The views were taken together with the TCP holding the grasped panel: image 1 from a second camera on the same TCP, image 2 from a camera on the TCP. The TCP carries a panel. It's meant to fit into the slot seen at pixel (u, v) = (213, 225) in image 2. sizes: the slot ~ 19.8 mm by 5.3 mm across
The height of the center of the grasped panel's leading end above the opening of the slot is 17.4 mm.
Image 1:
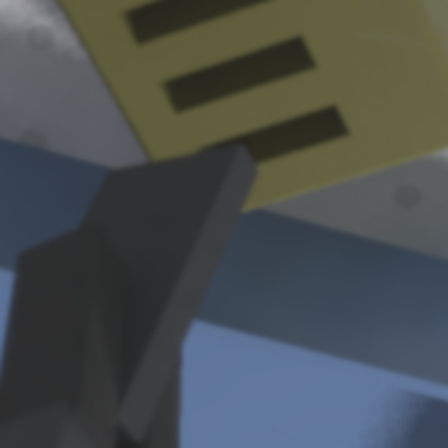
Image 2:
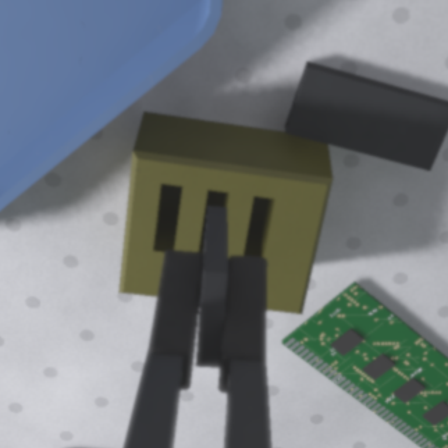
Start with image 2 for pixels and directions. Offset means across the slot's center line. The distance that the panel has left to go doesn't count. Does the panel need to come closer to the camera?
No.
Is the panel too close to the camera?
Yes.
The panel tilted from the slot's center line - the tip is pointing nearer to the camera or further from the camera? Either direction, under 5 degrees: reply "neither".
further
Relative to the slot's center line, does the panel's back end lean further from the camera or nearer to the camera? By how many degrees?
nearer, 15 degrees
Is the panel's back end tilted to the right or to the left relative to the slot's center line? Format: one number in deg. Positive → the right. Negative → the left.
1
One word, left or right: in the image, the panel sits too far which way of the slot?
right
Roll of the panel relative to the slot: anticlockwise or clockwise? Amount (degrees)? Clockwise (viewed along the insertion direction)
anticlockwise, 3 degrees
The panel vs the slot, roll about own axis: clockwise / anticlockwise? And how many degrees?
anticlockwise, 3 degrees
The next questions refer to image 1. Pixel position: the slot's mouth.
x=237, y=75
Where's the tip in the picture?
x=183, y=169
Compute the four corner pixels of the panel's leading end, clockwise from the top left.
x=109, y=168, x=242, y=141, x=259, y=170, x=127, y=195
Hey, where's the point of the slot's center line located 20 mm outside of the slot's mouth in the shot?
x=226, y=171
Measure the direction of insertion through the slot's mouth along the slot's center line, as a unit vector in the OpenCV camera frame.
[0.05, -0.57, 0.82]
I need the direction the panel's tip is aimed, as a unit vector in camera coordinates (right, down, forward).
[0.29, -0.63, 0.72]
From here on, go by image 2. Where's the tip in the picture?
x=214, y=246
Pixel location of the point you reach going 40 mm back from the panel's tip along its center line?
x=211, y=319
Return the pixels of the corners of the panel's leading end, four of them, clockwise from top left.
x=207, y=205, x=227, y=207, x=220, y=286, x=201, y=285
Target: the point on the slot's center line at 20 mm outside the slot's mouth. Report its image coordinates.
x=208, y=273
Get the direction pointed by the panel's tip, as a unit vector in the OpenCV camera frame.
[-0.09, -0.24, 0.97]
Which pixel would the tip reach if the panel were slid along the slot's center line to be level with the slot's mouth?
x=217, y=206
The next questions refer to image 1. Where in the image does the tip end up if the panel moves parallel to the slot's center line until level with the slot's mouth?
x=195, y=86
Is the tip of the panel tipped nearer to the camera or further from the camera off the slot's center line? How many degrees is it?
nearer, 8 degrees
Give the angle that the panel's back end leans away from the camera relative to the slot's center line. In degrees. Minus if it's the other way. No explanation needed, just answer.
8
